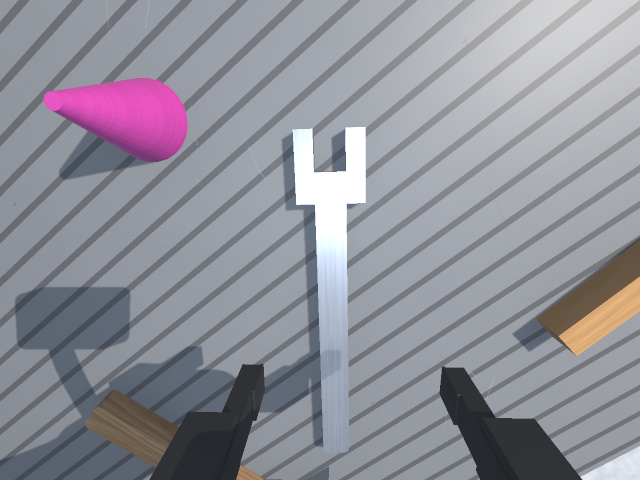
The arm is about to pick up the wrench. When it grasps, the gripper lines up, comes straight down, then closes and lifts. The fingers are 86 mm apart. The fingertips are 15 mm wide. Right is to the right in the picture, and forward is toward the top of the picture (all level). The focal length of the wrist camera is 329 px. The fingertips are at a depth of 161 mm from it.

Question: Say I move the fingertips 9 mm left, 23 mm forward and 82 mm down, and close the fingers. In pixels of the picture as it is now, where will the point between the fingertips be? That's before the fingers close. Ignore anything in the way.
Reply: (332, 276)

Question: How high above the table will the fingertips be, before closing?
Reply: 8 mm

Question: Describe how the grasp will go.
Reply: It's held firmly, and lifts cleanly.
